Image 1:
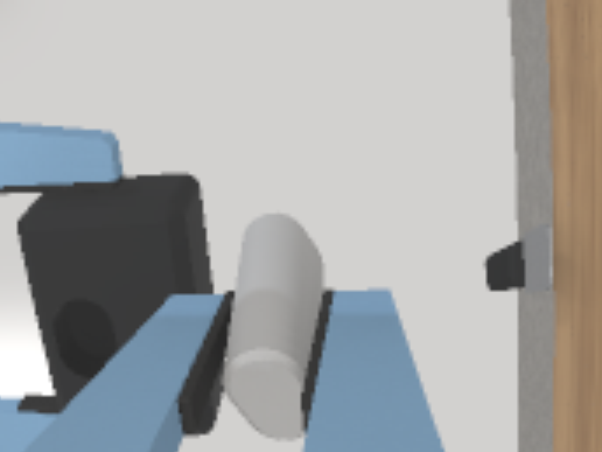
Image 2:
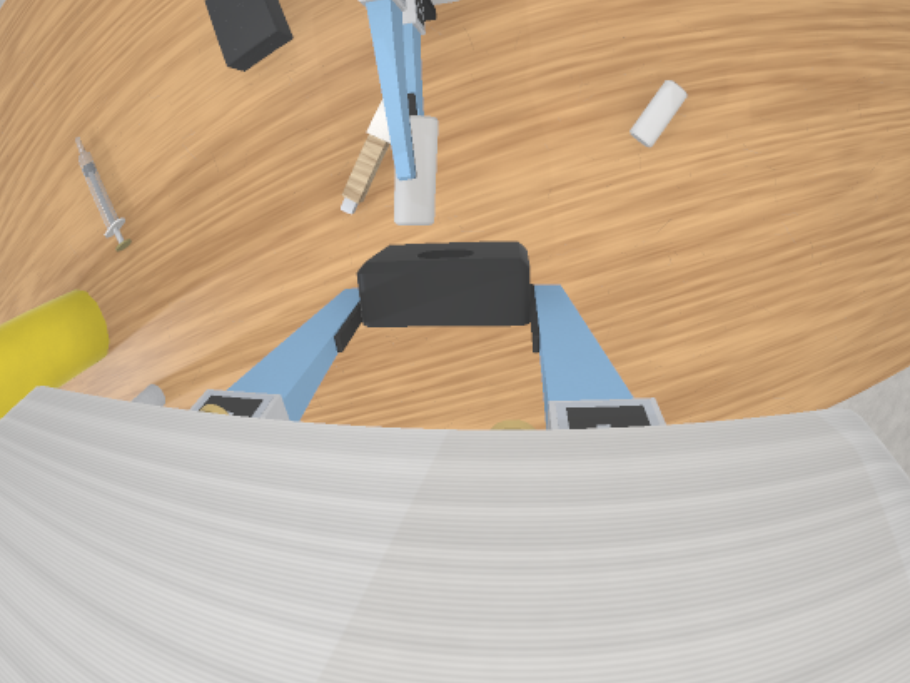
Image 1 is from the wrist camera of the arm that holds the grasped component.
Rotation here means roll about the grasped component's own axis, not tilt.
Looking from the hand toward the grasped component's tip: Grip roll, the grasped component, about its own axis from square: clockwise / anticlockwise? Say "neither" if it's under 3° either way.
Anticlockwise

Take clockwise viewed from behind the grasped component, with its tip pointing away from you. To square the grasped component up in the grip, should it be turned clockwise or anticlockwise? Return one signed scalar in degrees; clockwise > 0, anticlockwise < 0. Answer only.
27.2

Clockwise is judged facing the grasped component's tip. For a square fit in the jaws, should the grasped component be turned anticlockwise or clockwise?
Anticlockwise
